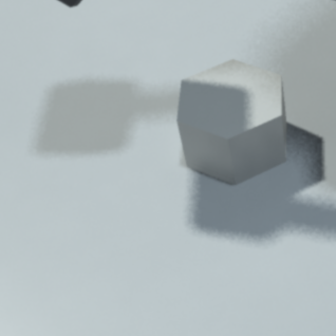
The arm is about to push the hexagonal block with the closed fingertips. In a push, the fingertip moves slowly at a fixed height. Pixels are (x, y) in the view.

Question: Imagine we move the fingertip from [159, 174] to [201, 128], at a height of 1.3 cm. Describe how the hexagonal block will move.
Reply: It slides, and turns clockwise by about 30° (seen from above).
